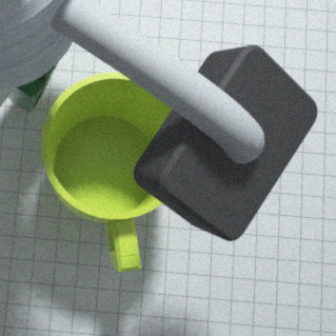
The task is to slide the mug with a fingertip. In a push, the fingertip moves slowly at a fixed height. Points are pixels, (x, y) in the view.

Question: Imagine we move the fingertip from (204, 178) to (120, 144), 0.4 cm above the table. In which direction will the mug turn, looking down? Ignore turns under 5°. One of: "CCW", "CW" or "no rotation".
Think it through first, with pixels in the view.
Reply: In the view, it goes mostly left.
The center of mass is at (109, 168). Projected to the push's height, it's at (106, 174).
The push's line passes above the center of mass.
Pushing left, above the center of mass, turns it counterclockwise.
Answer: CCW
